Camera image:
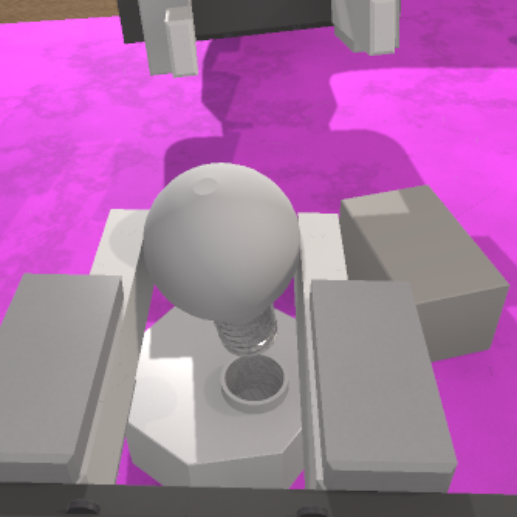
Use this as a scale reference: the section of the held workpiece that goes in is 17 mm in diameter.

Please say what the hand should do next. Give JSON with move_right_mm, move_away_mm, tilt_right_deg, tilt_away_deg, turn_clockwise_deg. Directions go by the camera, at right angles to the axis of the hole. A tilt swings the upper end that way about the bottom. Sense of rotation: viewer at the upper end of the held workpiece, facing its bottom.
{"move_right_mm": 1.0, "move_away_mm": -0.3, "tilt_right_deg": 8, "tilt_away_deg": 9, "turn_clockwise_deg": 0}
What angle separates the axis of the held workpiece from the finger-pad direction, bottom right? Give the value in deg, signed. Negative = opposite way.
10.0
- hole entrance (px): [254, 376]
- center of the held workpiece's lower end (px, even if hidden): [249, 332]
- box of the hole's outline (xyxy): [225, 354, 284, 401]
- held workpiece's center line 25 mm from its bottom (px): [232, 278]
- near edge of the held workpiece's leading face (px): [250, 356]
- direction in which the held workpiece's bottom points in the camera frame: [0.17, 0.63, 0.75]
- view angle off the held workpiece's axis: 34.9°
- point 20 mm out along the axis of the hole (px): [252, 331]
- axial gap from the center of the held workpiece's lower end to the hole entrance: 19 mm
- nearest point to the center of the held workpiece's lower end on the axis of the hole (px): [252, 333]
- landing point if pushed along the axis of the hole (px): [251, 376]
